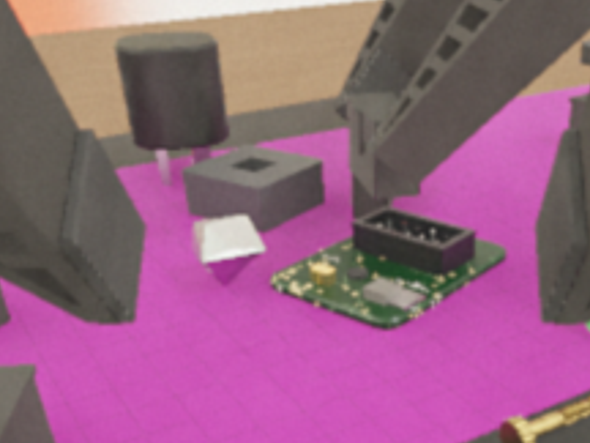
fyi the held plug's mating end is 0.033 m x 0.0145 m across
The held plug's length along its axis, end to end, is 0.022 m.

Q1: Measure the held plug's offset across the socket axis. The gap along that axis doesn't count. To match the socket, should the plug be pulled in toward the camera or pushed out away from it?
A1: Pushed out

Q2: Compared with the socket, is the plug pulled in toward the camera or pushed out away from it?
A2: Pulled in

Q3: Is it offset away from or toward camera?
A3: Toward

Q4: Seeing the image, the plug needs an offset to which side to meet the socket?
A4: The right

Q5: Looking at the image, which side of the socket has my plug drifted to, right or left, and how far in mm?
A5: Left, 9.6 mm
